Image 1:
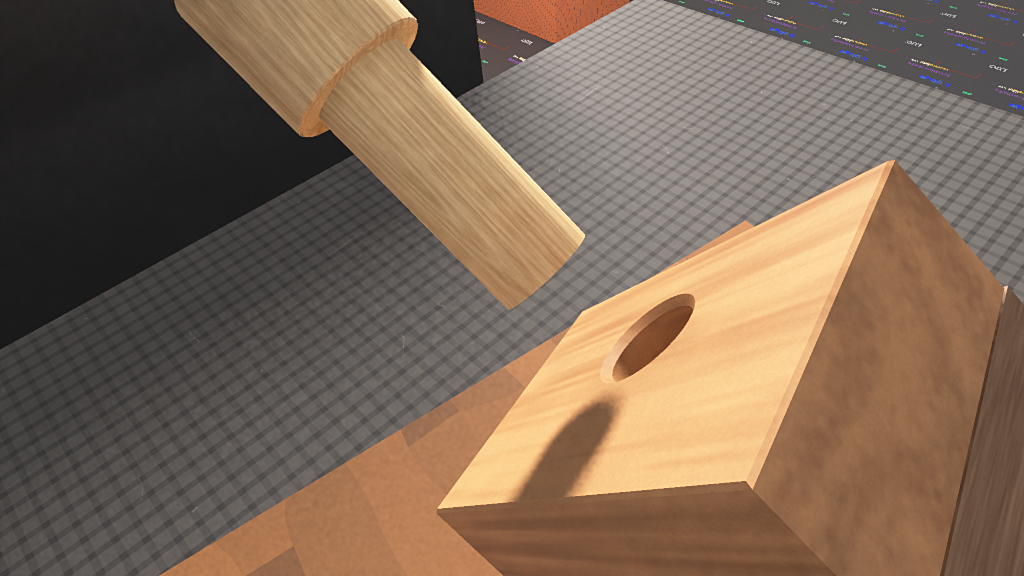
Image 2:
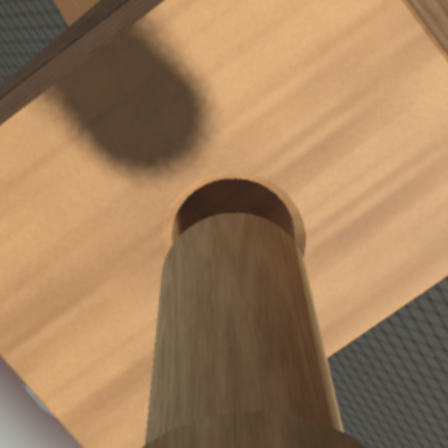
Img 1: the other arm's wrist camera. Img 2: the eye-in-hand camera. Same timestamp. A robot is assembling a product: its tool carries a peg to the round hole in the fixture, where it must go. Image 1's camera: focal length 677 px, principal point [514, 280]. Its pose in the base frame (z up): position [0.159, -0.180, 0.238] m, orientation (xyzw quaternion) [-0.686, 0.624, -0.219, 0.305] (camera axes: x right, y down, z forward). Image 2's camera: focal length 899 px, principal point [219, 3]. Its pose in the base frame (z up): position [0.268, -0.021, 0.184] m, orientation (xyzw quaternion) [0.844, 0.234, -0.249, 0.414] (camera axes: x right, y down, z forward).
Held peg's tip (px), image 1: [545, 271]
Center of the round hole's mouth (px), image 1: [646, 337]
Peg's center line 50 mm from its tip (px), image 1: [385, 106]
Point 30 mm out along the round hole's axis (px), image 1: [555, 243]
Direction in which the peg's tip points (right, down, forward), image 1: [0.70, 0.71, 0.11]
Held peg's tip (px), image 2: [234, 281]
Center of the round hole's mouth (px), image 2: [233, 240]
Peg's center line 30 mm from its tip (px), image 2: [241, 394]
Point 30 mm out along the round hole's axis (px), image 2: [235, 324]
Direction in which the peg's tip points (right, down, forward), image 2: [-0.01, -0.19, 0.98]
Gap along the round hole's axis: 27 mm
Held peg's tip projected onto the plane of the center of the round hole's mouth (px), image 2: [232, 212]
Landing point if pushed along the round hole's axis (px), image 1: [627, 355]
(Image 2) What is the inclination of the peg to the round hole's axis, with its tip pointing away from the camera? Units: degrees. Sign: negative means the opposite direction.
0
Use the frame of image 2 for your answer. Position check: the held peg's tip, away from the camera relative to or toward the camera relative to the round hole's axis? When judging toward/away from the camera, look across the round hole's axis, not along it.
Toward
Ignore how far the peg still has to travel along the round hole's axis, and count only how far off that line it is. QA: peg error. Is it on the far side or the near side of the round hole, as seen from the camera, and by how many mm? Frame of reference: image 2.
Near side, 6 mm
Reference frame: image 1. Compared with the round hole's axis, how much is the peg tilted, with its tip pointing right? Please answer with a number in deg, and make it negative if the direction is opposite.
0
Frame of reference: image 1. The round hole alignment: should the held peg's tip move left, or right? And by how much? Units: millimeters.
Right, 6 mm
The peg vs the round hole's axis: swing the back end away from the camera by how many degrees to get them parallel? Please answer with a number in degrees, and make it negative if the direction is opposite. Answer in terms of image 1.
-1
